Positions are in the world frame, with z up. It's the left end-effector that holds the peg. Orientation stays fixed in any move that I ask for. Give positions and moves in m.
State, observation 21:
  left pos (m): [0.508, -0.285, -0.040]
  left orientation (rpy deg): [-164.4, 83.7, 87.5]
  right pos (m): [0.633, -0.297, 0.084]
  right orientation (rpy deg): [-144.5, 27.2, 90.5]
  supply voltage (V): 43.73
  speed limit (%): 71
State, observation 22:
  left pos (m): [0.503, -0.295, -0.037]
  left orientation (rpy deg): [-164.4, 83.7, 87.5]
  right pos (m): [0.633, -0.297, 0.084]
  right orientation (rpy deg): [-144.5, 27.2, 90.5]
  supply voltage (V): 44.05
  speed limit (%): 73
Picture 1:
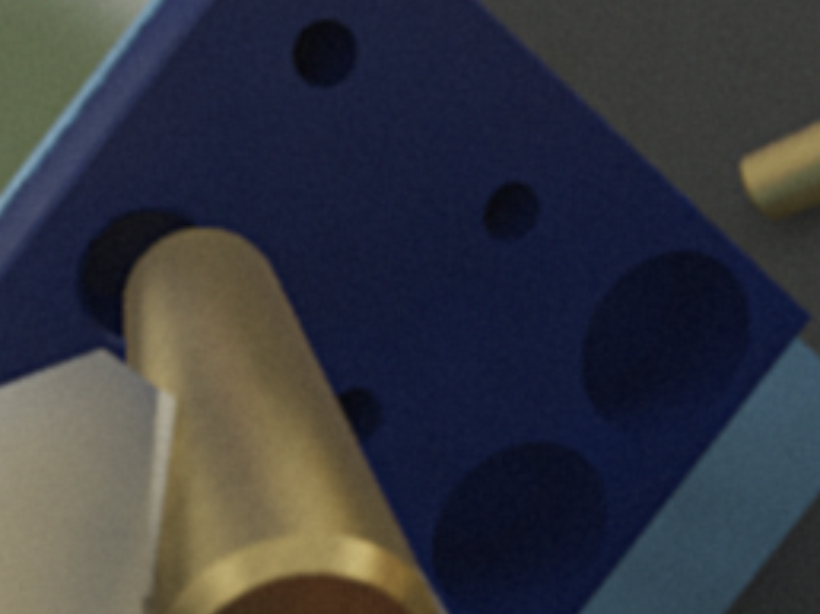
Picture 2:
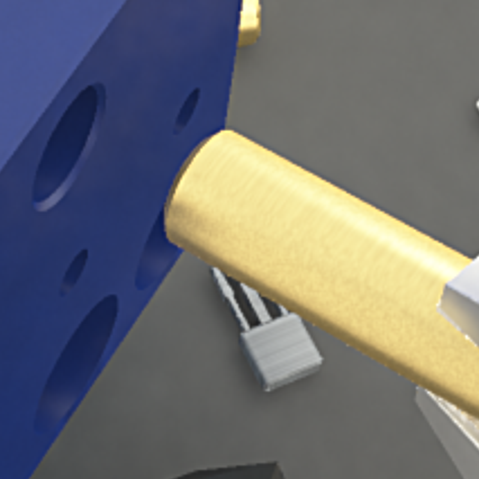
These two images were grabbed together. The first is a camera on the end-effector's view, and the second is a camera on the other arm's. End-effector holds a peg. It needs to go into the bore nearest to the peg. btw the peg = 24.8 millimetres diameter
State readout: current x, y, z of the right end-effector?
[0.633, -0.297, 0.084]

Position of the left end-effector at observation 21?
[0.508, -0.285, -0.040]
